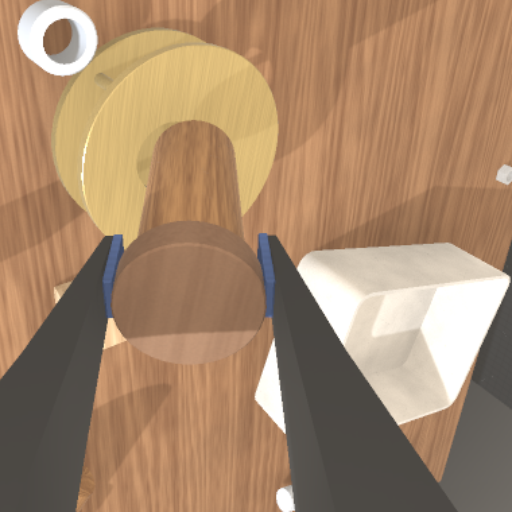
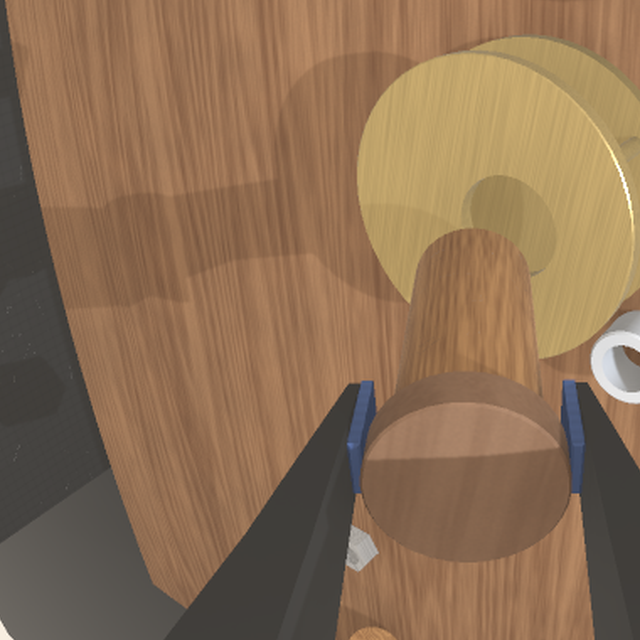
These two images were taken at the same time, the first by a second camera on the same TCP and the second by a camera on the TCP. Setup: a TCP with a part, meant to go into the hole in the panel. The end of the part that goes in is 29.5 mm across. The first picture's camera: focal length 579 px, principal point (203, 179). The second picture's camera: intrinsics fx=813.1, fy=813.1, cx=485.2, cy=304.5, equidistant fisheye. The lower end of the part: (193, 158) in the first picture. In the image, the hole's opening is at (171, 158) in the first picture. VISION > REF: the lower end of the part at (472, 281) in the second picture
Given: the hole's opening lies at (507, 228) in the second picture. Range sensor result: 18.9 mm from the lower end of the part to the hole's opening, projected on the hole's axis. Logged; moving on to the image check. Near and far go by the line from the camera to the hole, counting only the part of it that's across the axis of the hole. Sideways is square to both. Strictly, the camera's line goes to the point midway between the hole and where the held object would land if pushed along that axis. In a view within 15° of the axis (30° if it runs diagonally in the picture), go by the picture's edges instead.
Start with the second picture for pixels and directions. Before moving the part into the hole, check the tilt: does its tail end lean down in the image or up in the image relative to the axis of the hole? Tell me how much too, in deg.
down, 20°
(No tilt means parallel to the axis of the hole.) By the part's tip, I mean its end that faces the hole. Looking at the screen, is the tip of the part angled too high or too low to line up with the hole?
Too high
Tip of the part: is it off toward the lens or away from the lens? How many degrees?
Away from the lens, 25°
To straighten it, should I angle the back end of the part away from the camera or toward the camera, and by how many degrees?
Away from the camera, 25 degrees
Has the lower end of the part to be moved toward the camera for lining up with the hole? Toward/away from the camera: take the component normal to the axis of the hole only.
yes
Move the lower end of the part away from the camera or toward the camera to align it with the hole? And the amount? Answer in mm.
toward, 4 mm
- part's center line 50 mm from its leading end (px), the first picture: (191, 236)
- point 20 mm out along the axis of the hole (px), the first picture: (198, 177)
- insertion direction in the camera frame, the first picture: [-0.52, -0.39, 0.76]
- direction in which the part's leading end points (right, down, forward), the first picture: [0.00, -0.47, 0.88]
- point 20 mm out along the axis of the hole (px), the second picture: (466, 255)
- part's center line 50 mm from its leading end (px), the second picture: (469, 391)
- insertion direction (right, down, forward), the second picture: [0.53, -0.41, 0.74]
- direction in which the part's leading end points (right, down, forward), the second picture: [0.00, -0.47, 0.88]
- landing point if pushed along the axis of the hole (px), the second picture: (510, 254)
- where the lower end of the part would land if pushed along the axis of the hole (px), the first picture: (168, 140)
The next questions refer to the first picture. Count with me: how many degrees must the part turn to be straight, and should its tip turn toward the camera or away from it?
24 degrees, toward the camera.
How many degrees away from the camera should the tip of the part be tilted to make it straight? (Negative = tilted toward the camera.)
-24°
